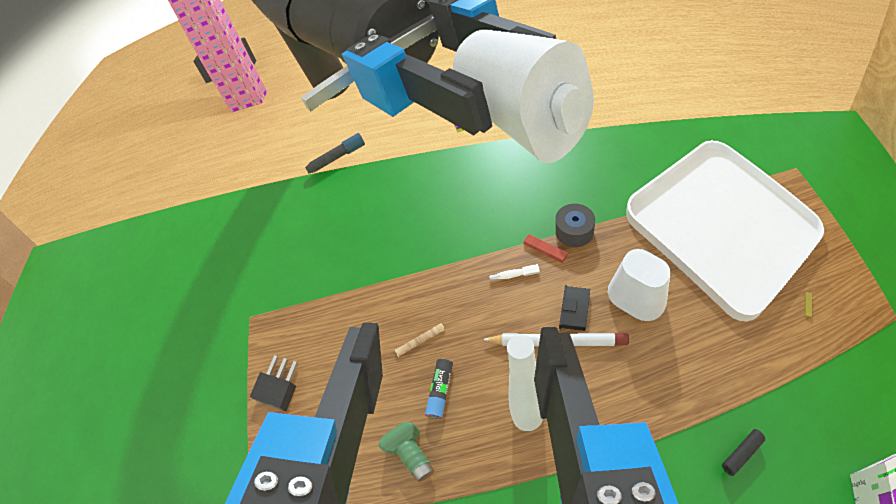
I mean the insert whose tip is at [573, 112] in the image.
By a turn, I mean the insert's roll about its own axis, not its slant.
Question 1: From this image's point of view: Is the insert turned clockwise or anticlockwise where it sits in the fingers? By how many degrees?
anticlockwise, 11.1°
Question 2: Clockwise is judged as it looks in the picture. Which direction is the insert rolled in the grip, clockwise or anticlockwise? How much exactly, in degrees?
anticlockwise, 11.1°
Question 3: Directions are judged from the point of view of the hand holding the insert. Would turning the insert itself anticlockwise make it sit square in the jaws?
yes
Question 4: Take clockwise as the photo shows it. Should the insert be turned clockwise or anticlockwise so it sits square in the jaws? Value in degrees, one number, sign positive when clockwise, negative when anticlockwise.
11.1
